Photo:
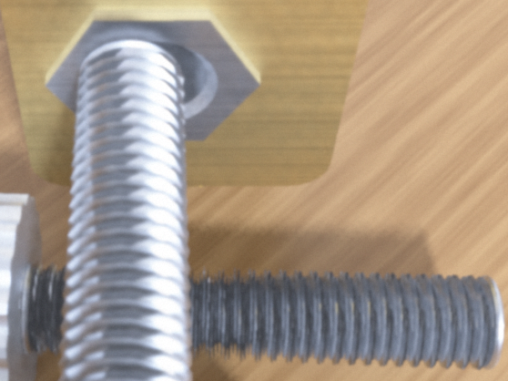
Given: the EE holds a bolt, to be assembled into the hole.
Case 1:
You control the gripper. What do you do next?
Swing the bolt's tail end 5° farther from the camera, pivoting on its tip. Move the bolt 4 mm right and 4 mm farther from the camera. Then guide it straight in.
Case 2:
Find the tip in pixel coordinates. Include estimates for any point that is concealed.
(130, 76)
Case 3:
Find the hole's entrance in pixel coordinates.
(152, 85)
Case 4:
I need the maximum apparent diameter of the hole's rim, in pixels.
109 px
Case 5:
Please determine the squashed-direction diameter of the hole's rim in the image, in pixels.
70 px
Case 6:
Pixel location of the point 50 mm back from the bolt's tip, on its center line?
(126, 304)
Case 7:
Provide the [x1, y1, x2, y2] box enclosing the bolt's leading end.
[82, 40, 178, 109]
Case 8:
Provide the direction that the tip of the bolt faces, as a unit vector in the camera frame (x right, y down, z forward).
[0.00, -0.77, 0.64]
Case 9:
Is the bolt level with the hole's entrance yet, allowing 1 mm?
Yes
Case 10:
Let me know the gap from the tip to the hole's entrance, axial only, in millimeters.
1 mm
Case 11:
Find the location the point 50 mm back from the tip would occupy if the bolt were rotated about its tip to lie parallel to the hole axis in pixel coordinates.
(125, 318)
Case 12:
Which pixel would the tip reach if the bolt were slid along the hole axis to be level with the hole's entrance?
(130, 72)
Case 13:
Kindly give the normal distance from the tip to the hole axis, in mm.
6 mm
